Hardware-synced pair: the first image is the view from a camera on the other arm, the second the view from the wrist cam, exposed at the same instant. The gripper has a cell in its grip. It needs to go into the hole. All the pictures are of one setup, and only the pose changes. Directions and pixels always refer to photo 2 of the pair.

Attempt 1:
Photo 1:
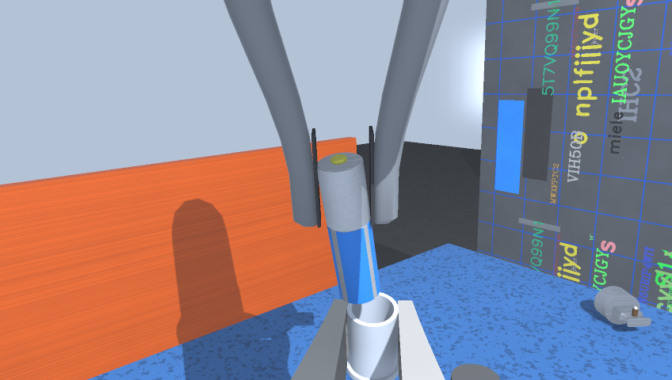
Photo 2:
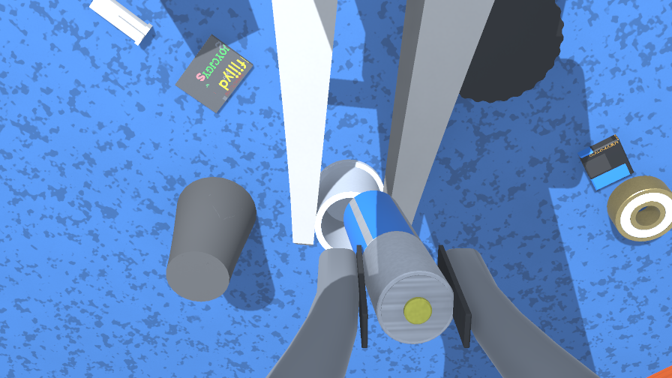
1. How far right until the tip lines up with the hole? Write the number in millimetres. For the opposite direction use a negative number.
-6
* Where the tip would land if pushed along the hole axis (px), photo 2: x=369, y=199

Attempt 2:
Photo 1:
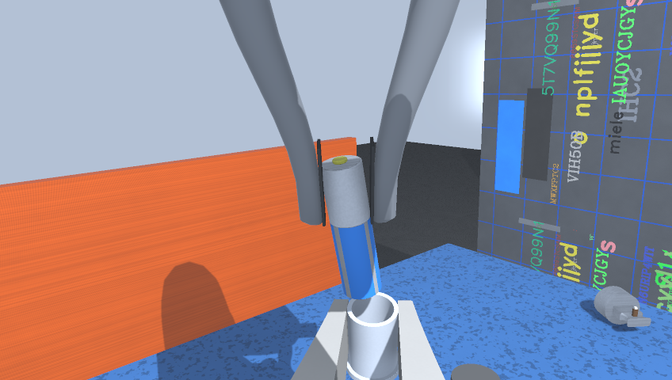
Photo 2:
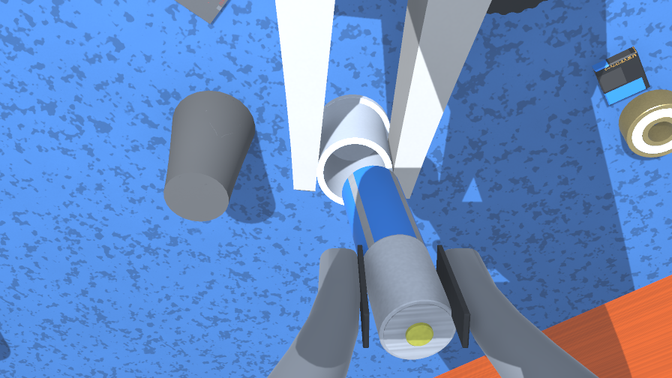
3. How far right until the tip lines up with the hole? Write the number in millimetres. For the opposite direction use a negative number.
-4
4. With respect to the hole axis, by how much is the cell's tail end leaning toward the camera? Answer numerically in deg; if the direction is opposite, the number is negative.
-5
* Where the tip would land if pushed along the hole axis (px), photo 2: x=369, y=174

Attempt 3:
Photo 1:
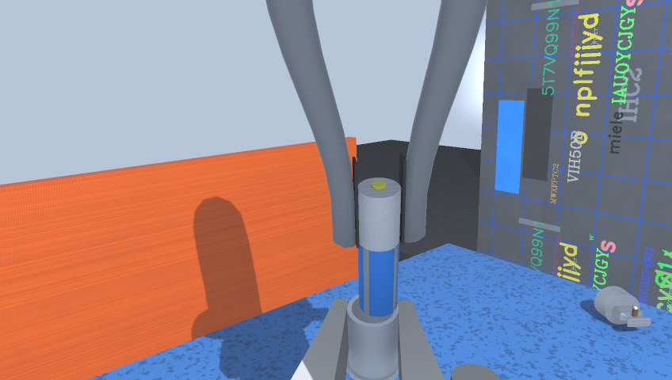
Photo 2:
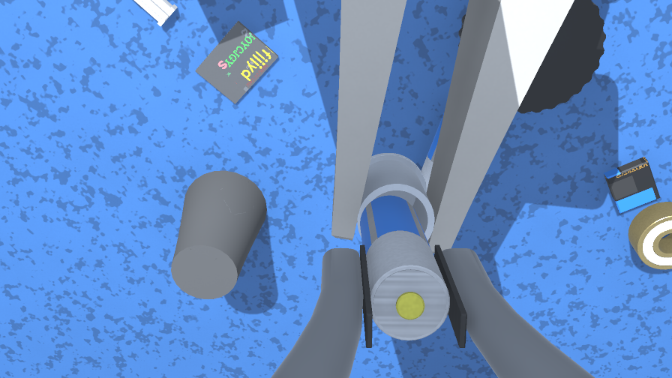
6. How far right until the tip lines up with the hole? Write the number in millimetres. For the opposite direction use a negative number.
2
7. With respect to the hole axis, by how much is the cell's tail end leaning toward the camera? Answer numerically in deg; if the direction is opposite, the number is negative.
1
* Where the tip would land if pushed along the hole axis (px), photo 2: x=388, y=220
